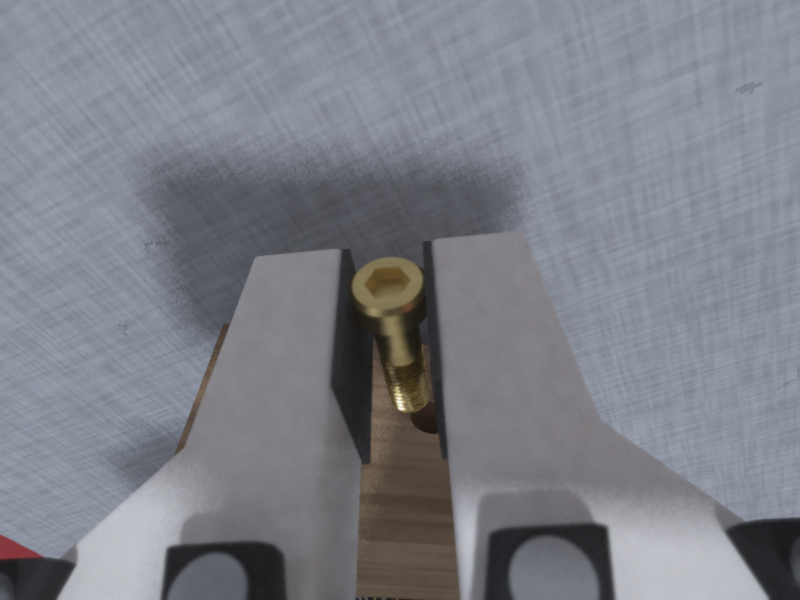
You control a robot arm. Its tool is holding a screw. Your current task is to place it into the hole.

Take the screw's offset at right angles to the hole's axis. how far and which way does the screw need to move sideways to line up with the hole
3.4 mm right
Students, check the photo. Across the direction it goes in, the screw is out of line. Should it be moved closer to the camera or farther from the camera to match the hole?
Farther
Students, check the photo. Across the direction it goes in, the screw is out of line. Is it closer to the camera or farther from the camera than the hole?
Closer
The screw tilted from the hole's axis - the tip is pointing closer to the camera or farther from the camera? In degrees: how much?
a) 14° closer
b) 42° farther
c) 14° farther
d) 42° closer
c
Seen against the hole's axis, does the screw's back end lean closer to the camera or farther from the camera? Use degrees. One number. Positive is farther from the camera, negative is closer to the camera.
-14
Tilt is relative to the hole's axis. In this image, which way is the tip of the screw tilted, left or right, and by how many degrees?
Right, 13 degrees
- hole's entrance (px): [430, 413]
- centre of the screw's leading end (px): [409, 396]
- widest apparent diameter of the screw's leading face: 38 px
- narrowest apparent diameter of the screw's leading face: 33 px
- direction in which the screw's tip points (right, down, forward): [0.12, 0.65, 0.75]
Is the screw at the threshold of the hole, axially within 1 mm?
no
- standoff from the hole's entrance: 11.8 mm
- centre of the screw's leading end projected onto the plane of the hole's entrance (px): [395, 452]
